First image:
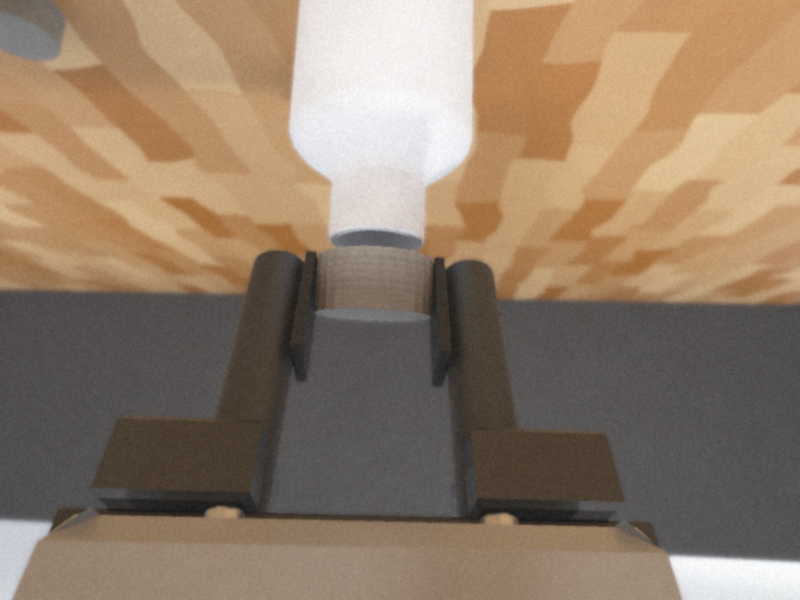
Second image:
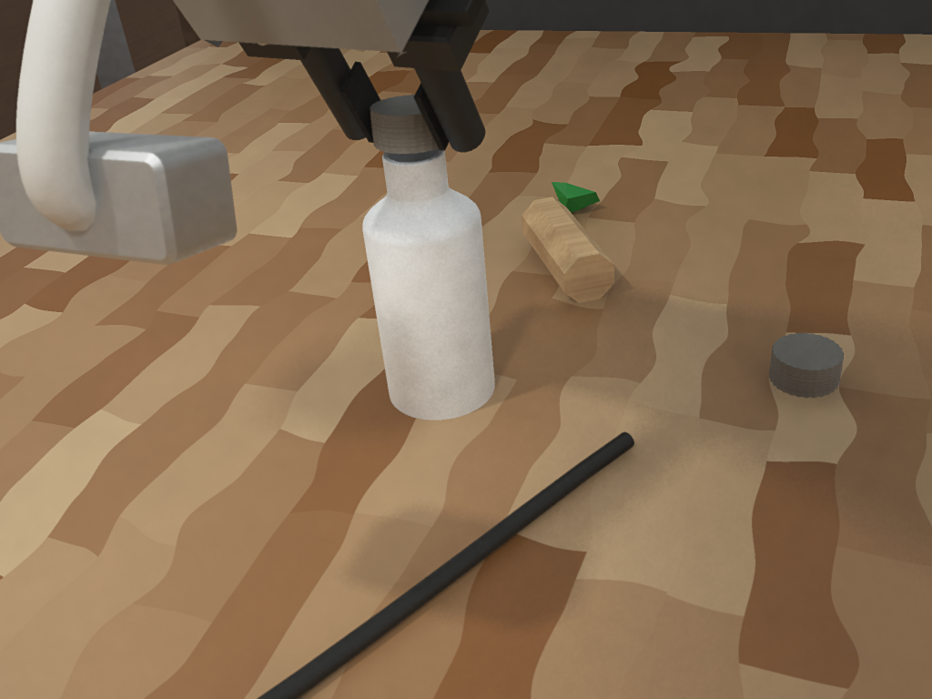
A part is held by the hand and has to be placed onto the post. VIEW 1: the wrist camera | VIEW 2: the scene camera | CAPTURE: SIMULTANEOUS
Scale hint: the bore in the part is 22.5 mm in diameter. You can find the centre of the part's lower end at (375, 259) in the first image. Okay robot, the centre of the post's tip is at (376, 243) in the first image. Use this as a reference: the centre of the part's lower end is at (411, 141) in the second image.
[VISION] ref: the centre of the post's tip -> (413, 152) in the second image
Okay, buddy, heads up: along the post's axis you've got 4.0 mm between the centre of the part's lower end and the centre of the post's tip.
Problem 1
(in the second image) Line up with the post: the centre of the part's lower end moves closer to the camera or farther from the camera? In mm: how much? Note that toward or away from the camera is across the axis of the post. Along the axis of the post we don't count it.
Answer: Farther, 0.2 mm

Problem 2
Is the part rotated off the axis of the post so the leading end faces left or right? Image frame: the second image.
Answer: Left

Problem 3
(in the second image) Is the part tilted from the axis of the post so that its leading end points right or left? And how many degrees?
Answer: Left, 2°

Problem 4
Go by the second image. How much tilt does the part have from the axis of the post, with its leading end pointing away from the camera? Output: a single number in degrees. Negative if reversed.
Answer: -3
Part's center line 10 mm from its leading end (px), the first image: (373, 302)
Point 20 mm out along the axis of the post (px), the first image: (372, 329)
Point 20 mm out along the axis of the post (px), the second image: (406, 96)
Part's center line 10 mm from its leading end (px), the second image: (409, 113)
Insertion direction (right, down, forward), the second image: [0.08, 0.83, 0.55]
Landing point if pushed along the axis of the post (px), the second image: (413, 152)
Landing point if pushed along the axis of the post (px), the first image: (376, 242)
